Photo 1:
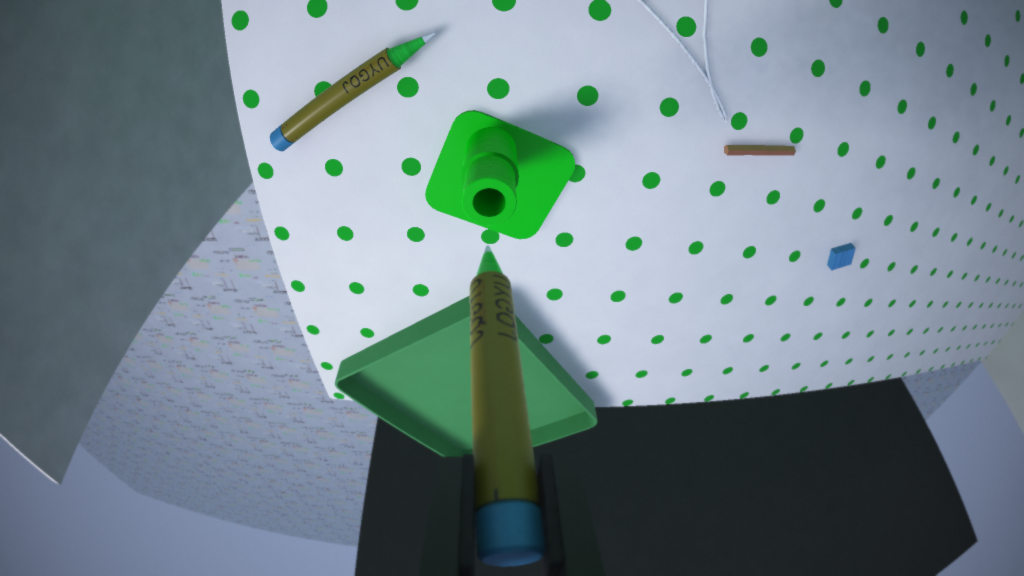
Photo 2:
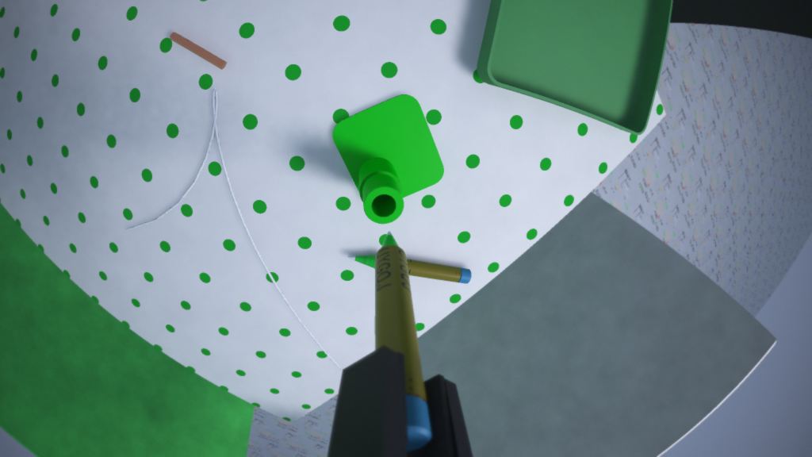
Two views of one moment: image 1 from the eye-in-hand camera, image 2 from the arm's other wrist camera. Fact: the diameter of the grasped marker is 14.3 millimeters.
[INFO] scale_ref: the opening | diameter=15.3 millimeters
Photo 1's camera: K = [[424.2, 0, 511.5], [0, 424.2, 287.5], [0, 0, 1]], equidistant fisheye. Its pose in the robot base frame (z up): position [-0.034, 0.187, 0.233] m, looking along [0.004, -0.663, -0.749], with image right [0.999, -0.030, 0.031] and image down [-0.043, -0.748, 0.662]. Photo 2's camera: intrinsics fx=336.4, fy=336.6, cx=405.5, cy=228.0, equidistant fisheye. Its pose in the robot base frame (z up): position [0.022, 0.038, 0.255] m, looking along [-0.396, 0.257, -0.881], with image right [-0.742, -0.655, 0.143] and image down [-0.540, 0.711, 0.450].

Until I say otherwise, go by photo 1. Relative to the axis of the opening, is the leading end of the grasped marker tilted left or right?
left
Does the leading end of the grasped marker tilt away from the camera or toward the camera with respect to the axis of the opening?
away
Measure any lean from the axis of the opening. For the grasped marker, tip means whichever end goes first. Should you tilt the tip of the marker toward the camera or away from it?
toward
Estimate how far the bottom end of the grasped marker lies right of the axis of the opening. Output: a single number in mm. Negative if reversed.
0
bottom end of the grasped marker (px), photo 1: (487, 246)
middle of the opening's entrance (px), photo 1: (489, 202)
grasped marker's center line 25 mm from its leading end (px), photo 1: (490, 286)
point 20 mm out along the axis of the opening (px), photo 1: (488, 226)
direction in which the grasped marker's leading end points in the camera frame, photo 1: [-0.08, -0.62, 0.78]
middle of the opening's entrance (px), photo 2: (383, 205)
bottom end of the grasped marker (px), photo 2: (389, 232)
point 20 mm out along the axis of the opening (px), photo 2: (386, 219)
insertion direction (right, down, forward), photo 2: [-0.14, -0.45, 0.88]
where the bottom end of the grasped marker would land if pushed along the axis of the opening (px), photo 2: (383, 206)
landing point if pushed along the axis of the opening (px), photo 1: (489, 202)
